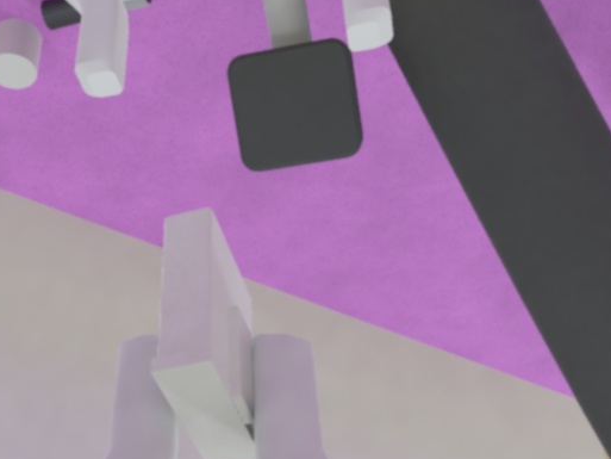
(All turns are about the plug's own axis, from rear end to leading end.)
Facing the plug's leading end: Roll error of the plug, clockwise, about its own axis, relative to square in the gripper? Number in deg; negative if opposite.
18

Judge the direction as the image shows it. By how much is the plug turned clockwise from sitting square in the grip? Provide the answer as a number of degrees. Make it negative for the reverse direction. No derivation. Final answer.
-18

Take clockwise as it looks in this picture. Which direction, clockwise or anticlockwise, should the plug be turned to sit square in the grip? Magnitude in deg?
clockwise, 18 deg
